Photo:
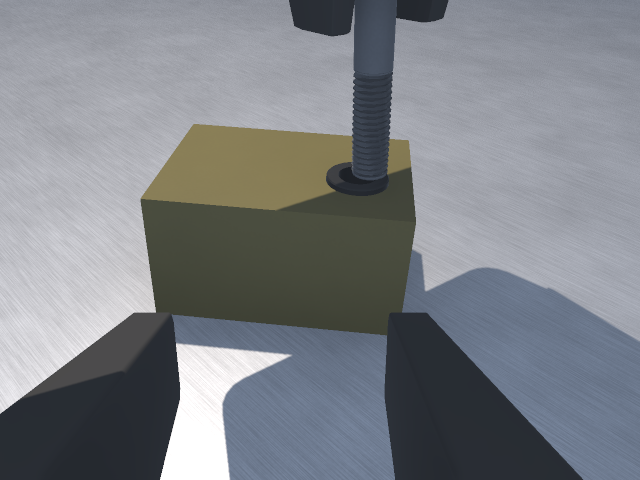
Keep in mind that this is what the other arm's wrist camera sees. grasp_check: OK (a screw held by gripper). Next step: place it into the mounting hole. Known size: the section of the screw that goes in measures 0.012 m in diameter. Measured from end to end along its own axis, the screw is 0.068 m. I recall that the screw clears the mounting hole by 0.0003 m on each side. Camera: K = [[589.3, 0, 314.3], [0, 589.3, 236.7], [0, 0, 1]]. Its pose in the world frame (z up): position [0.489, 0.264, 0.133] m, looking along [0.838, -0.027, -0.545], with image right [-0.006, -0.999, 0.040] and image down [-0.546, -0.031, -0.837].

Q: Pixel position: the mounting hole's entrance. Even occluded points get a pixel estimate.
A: (357, 175)
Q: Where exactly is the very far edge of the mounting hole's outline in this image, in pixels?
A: (358, 166)
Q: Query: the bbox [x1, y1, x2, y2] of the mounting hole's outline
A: [338, 166, 377, 184]
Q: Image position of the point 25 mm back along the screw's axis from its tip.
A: (372, 98)
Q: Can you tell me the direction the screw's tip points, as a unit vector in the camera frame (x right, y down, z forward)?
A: [0.02, 0.83, 0.55]
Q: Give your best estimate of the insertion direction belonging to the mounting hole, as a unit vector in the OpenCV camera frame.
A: [-0.04, 0.84, 0.54]
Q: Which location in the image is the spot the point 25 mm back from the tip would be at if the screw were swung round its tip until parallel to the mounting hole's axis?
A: (377, 98)
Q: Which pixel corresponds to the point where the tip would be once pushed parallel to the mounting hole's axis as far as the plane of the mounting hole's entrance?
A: (369, 173)
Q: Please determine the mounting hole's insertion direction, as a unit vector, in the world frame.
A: [0.00, 0.00, -1.00]
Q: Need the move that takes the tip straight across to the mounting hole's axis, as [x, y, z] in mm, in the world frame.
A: [-1.2, 3.9, 0.0]
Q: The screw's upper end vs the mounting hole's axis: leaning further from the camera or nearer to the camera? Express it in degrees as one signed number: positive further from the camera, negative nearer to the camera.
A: -1
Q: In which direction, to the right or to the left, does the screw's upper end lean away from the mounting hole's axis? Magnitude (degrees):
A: 3° left
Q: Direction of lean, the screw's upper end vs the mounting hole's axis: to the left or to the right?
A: Left
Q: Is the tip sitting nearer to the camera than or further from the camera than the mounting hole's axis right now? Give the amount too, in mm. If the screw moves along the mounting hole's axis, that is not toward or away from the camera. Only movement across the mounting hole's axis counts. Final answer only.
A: 2 mm further
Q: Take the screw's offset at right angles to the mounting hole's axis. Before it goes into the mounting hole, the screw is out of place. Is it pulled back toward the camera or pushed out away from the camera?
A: Pushed out
